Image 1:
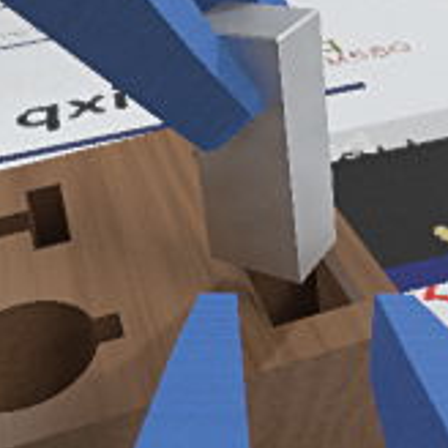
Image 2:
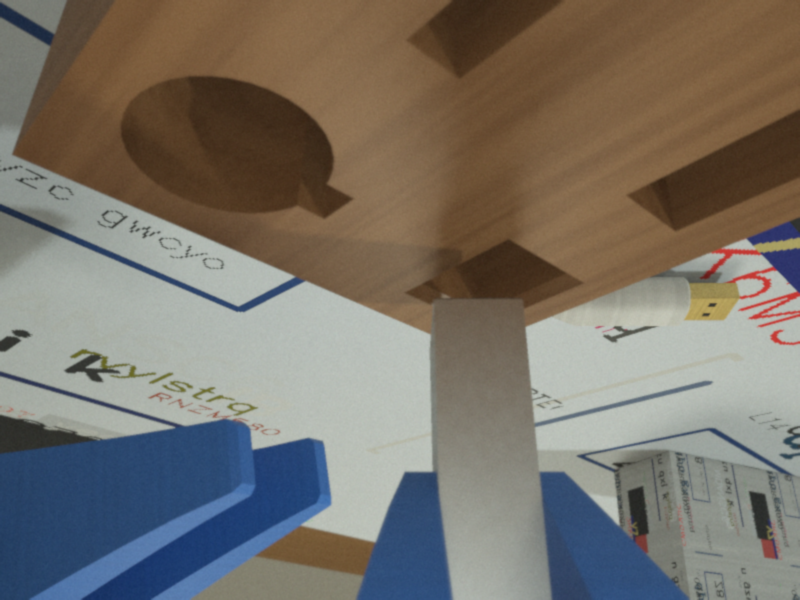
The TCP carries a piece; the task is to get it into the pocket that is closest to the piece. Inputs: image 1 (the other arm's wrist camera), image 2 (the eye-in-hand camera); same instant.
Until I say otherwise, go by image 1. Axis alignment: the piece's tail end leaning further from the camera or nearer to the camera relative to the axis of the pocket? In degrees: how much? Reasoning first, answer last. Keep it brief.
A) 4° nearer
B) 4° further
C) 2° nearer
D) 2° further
If it were straight, the piece would be seen about 53° from end-on
It's seen about 55° from end-on
Its tail end leans 55 - 53 = 2° further from the camera, so its tip points nearer to the camera
Final answer: D

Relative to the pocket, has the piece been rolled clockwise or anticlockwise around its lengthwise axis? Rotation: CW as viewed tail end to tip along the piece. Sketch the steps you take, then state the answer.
Across its tip, its midline runs from (233, 239) to (316, 262)
Matched to the pocket, that would run from (258, 226) to (290, 278)
So it's rolled about 42° anticlockwise
Final answer: Anticlockwise

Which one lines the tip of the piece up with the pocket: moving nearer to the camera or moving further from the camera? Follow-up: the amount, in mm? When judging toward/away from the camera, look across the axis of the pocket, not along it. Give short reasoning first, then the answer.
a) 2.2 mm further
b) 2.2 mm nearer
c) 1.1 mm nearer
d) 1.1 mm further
Image 1: tip at (273, 251), pocket at (293, 274)
Image 2: tip at (473, 323), pocket at (492, 288)
Let g be the gap along the axis, d the offset away from image 1's camera, and s the offset to the right in image 1
s ≈ -3.2 mm
In image 1 it looks 4.7 mm out along the axis: 0.78 g + 0.63 d + 0.01 s = 4.7
In image 2 it looks 5.9 mm out along the axis: 0.87 g - 0.21 d + 0.44 s = 5.9
Solving: g = 7.9 mm, d = -2.2 mm
Final answer: a

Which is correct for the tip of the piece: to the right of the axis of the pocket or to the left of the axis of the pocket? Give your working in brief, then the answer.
Tip at (273, 251), pocket at (293, 274)
Gap along the axis ≈ 7.8 mm
Pushed straight in, it lands at (277, 284)
Its miss has a component of 16.8 px to the left
Scale that way ≈ 5.26 px/mm
Offset = 16.8 / 5.26 = 3.2 mm
Final answer: Left
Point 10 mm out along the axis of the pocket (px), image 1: (288, 232)
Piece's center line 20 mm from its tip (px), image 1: (263, 156)
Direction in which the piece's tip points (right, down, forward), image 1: [0.12, 0.90, 0.41]
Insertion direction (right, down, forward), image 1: [0.13, 0.89, 0.44]
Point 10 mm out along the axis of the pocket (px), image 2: (494, 339)
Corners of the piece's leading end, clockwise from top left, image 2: (436, 298), (519, 297), (505, 346), (432, 346)
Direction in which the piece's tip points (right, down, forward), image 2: [0.00, -0.88, 0.48]
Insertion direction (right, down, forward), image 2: [0.03, -0.88, 0.48]
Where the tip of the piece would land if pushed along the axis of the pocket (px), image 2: (472, 283)
